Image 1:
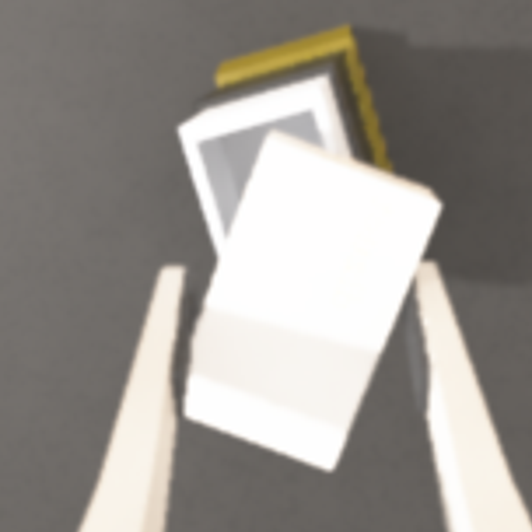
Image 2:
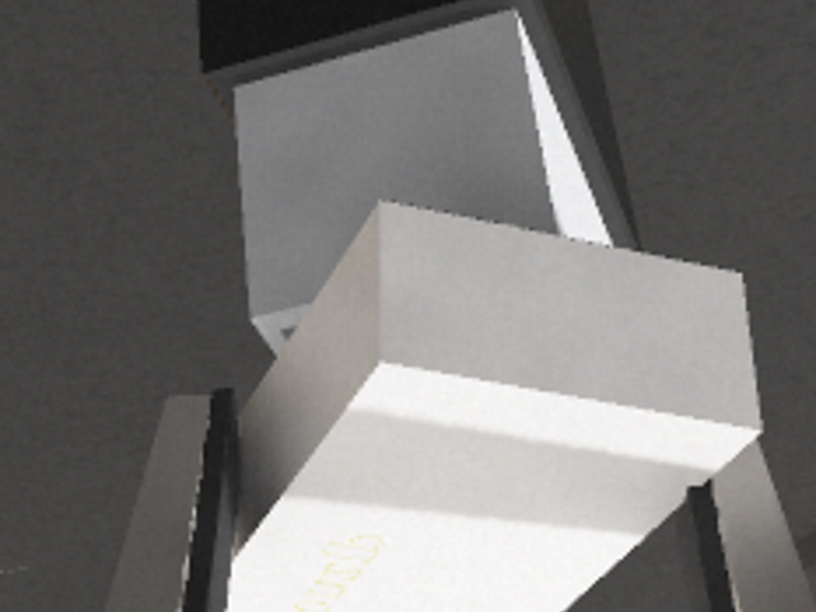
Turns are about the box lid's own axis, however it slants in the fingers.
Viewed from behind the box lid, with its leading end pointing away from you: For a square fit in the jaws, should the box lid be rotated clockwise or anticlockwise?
anticlockwise
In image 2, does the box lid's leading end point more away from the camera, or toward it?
away
